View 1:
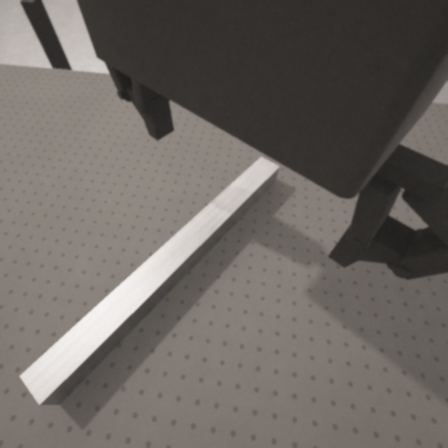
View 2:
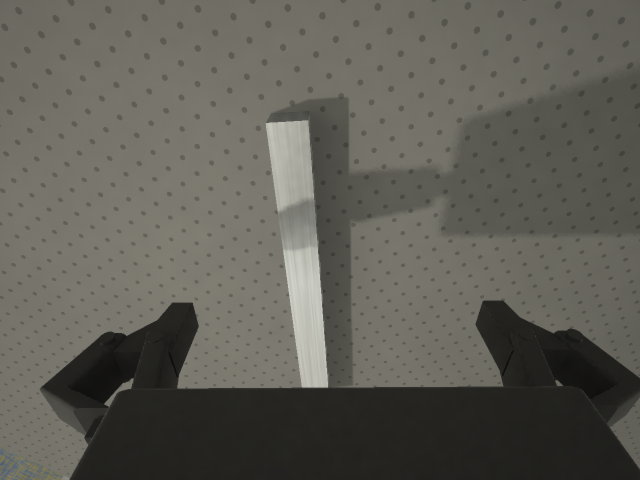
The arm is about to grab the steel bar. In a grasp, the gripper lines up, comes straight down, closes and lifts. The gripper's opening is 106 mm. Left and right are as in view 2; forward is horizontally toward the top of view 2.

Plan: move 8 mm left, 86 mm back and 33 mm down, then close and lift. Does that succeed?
No
